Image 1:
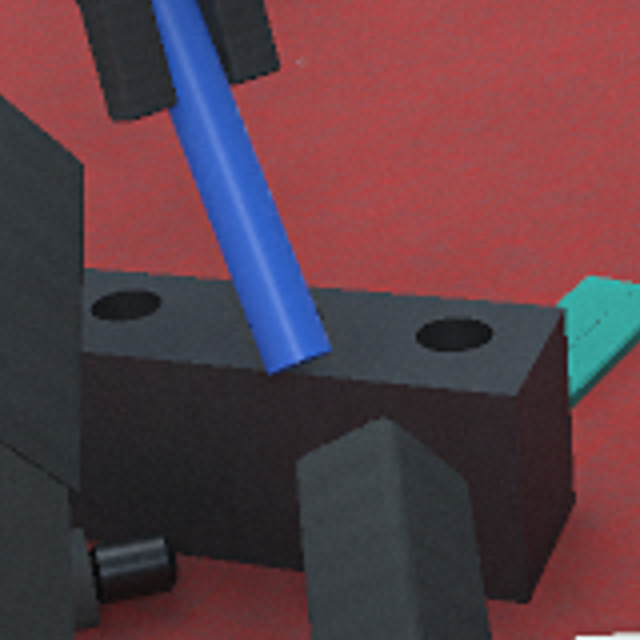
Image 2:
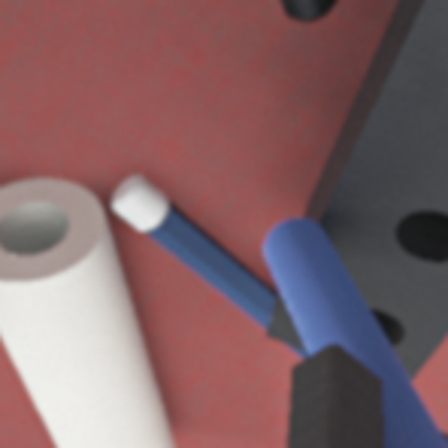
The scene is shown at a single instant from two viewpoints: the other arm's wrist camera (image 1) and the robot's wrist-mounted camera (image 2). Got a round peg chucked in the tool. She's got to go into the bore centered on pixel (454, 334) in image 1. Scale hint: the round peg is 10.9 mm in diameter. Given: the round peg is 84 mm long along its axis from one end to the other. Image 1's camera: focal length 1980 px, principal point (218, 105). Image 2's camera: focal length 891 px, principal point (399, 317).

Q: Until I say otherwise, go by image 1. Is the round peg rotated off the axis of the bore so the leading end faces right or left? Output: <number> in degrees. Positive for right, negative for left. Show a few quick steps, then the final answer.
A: Leading end at (300, 363)
50 mm back along its center line: (190, 76)
If it were straight, that would be at (270, 65)
The difference has a component of 91.0 px left
At about 6.35 px/mm, that's 91.0 / 6.35 = 14.3 mm
Its back end leans asin(14.3 / 50) = 17° that way, so its leading end points right
So: +17

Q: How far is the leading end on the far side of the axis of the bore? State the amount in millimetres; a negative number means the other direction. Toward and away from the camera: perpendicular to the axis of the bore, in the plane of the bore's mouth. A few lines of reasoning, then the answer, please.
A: Image 1: leading end at (300, 363), bore at (454, 334)
Image 2: leading end at (295, 246), bore at (372, 328)
Let g be the gap along the axis, d the offset away from image 1's camera, and s the offset to the right in image 1
s ≈ -25.1 mm
In image 1 it looks -3.0 mm out along the axis: 0.9 g + 0.44 d + 0.02 s = -3.0
In image 2 it looks -16.0 mm across the axis (right is positive): 0.99 d + 0.15 s = -16.0
Solving: g = 3.3 mm, d = -12.4 mm
So: -12.4

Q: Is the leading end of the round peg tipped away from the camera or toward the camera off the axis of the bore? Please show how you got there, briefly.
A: If it were straight, the round peg would be seen about 63° from end-on
It's seen about 94° from end-on
Its back end leans 94 - 63 = 31° away from the camera, so its leading end points toward the camera
So: Toward

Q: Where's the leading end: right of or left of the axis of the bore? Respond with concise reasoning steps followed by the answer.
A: Leading end at (300, 363), bore at (454, 334)
Gap along the axis ≈ 3.2 mm
Pushed straight in, it lands at (302, 380)
Its miss has a component of 155.4 px left
Scale that way ≈ 6.19 px/mm
Offset = 155.4 / 6.19 = 25.1 mm
So: Left

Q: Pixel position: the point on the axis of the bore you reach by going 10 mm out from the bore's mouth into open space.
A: (450, 279)

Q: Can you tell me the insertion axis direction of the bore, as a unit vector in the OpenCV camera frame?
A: [0.10, 0.94, 0.33]

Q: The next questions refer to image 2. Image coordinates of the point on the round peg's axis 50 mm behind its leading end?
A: (393, 434)

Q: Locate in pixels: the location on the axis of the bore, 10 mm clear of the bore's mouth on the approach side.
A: (362, 371)

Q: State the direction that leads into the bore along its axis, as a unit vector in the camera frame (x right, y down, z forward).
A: [0.16, -0.78, 0.60]

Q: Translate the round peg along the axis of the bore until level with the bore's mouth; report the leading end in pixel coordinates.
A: (299, 232)
